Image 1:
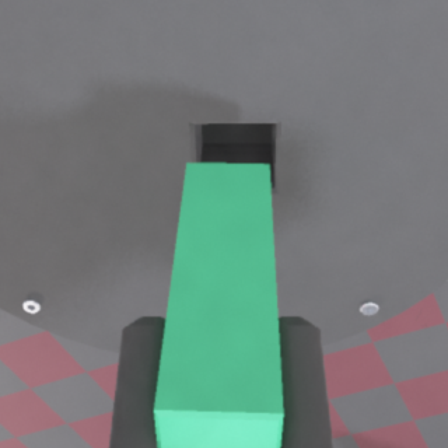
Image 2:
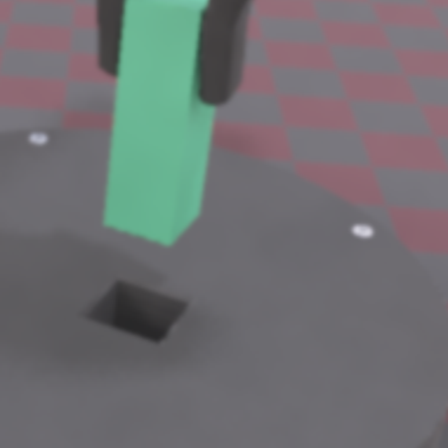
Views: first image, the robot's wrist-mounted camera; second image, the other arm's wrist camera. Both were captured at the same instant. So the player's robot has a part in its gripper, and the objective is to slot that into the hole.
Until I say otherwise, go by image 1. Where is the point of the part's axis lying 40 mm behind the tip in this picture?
(220, 390)

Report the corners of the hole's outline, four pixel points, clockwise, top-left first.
(193, 126), (276, 125), (274, 190), (197, 190)

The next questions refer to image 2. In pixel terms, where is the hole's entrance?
(138, 307)

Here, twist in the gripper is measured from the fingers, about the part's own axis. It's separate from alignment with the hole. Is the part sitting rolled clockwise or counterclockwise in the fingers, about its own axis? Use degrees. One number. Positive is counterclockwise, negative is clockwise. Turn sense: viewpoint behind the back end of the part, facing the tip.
0

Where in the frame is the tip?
(151, 221)

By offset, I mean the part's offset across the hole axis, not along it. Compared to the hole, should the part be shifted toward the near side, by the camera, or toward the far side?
Toward the near side, 5 mm.

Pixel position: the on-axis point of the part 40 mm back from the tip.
(174, 34)

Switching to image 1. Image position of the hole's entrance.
(235, 159)

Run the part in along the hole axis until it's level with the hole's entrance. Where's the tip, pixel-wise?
(229, 139)

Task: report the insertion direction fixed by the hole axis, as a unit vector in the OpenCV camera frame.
[0.03, -0.56, 0.83]

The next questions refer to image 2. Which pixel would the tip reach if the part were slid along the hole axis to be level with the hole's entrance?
(143, 293)

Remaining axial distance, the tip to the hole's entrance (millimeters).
18 mm

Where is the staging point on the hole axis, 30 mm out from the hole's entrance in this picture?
(153, 180)

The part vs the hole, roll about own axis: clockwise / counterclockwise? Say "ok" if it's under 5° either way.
ok

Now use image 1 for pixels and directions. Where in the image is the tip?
(227, 194)
